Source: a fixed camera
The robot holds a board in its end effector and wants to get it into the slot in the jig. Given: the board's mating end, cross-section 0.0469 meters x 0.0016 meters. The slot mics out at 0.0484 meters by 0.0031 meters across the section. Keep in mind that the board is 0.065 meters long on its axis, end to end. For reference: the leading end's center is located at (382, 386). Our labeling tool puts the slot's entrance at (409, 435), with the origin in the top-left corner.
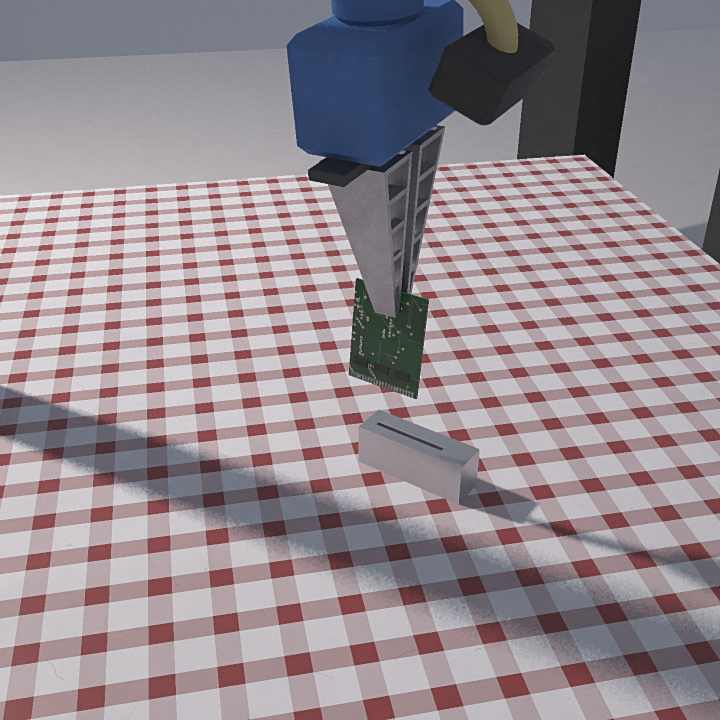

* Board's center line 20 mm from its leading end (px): (385, 357)
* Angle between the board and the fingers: 10°
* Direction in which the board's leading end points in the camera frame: [-0.07, 0.88, 0.48]
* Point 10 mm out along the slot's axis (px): (409, 422)
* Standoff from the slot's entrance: 0.041 m
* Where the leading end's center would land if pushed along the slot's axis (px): (381, 441)
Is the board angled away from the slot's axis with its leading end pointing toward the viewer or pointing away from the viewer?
Toward
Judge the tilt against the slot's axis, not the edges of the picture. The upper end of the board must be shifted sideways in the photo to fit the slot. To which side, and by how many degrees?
Left, 4°
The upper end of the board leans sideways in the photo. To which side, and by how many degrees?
Right, 4°
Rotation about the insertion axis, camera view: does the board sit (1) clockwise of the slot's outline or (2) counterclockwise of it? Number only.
2
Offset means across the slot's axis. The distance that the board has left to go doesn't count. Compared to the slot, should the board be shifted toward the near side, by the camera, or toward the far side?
Toward the far side, 7 mm.
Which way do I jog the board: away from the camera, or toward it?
away
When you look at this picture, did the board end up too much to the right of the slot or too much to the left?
left
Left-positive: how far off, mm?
17 mm
